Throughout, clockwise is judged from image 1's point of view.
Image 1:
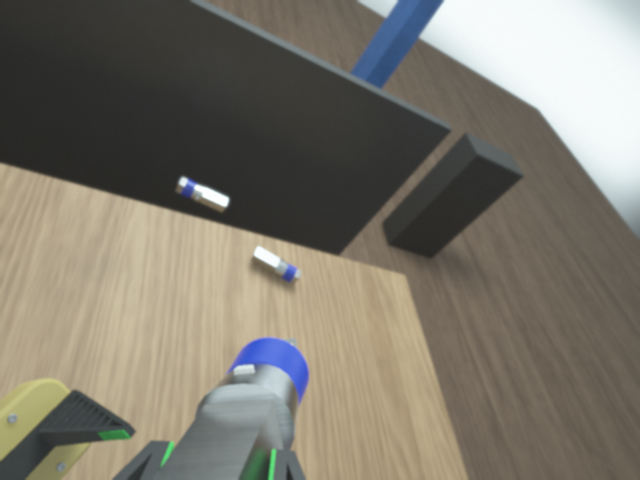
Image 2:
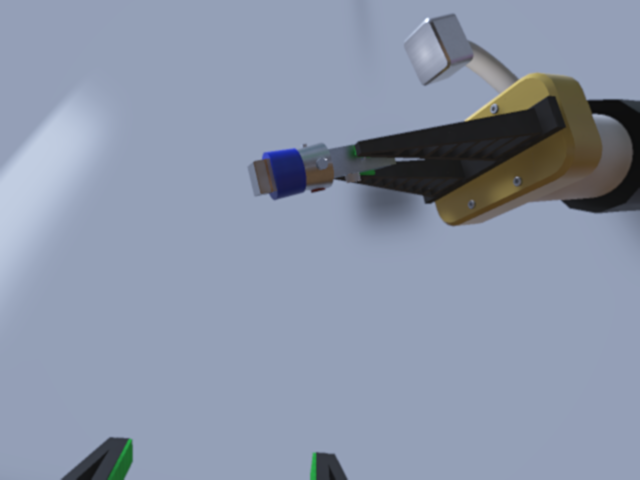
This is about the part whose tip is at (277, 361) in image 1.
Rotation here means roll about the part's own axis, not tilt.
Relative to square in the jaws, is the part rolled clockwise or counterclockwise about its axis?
counterclockwise

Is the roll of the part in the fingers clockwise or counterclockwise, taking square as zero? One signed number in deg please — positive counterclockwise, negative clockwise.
15
